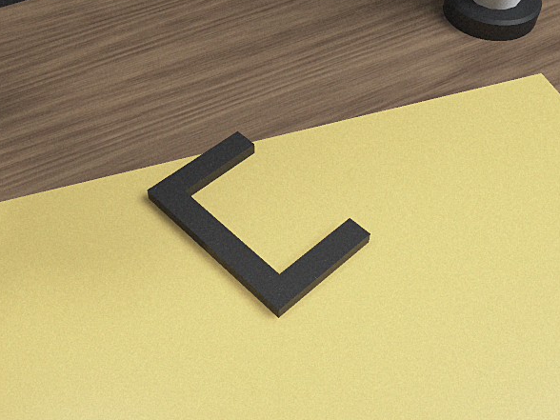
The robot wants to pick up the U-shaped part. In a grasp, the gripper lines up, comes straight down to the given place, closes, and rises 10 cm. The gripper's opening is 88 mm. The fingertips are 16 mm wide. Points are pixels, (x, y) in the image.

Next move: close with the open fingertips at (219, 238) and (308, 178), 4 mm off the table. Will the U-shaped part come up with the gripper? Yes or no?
No
